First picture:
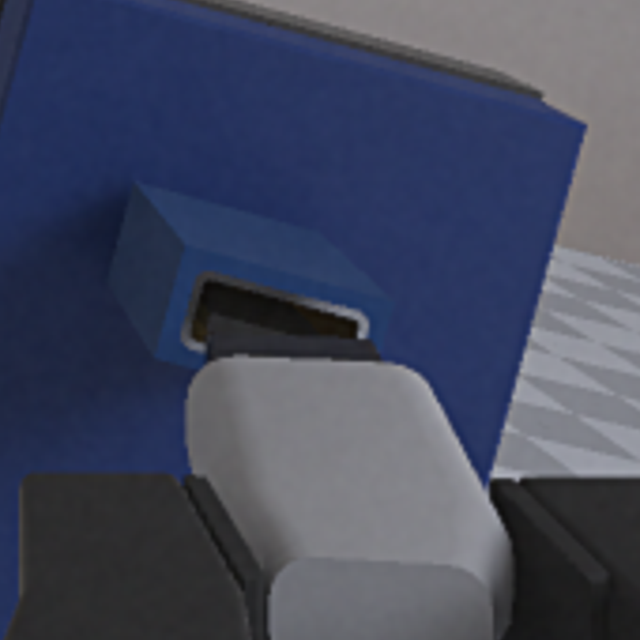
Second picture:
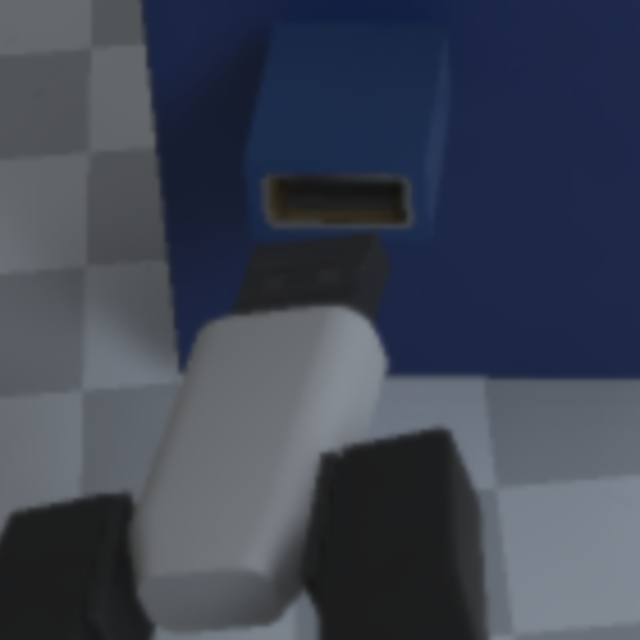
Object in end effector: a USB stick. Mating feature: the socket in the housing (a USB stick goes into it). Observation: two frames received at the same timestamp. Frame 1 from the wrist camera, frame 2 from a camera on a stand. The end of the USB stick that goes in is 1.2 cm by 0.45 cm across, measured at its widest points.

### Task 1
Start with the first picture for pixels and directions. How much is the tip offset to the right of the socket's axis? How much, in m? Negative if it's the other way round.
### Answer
-0.0007
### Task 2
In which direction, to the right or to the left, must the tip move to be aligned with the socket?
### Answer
right
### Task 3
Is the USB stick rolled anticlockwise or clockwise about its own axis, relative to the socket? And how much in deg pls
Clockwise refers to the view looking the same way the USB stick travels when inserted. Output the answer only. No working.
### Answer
anticlockwise, 15°
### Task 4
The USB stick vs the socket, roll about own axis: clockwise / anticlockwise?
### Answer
anticlockwise
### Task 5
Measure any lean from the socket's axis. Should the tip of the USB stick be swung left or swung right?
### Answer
It should be swung left.
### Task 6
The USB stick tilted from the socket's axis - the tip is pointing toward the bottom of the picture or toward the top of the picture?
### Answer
up
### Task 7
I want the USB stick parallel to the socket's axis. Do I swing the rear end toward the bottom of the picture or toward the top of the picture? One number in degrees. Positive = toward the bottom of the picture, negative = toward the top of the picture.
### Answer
-2
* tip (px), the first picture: [288, 364]
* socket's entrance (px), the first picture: [274, 330]
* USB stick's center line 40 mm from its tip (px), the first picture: [376, 609]
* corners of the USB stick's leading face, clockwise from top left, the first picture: [205, 331], [373, 338], [372, 398], [205, 391]
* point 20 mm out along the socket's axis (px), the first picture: [346, 415]
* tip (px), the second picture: [323, 255]
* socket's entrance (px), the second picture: [337, 201]
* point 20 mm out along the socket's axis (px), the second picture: [311, 342]
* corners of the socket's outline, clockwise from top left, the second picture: [268, 178], [403, 180], [406, 223], [271, 221]
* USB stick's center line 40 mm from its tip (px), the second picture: [214, 587]
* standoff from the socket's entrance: 0.0070 m
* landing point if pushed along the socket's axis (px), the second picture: [332, 207]
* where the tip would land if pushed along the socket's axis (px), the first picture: [265, 336]
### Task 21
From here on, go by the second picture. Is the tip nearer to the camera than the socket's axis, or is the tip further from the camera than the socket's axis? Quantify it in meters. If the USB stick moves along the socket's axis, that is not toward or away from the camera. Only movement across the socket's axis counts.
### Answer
further, 0.0008 m
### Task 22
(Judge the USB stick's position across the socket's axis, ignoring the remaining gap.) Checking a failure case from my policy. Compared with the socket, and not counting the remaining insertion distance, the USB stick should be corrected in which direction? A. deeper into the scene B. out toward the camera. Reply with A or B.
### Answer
B
